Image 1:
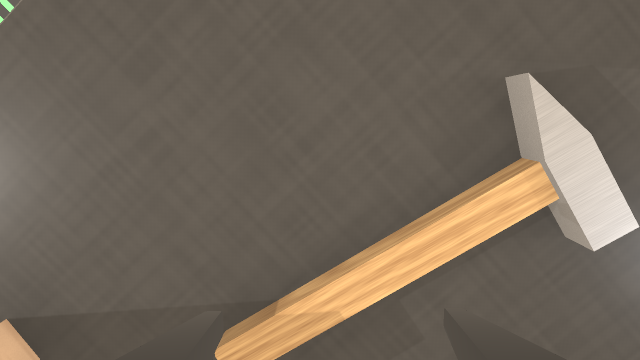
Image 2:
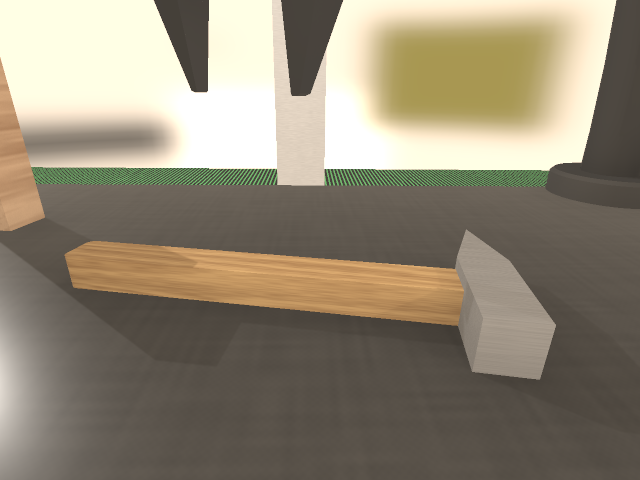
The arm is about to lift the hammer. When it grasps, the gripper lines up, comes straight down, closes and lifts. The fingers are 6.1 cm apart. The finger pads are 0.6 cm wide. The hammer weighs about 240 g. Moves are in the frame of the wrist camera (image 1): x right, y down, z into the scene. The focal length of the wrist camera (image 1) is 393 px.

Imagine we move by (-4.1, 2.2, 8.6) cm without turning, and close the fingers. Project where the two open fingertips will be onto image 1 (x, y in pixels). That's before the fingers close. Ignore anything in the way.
(183, 303) and (306, 301)

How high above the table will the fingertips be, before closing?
0.3 cm

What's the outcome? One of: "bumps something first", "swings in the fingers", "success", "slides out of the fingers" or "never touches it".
bumps something first

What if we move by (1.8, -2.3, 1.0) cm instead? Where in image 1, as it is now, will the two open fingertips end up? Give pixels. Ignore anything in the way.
(291, 232) and (494, 228)

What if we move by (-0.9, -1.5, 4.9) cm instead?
(231, 239) and (383, 237)
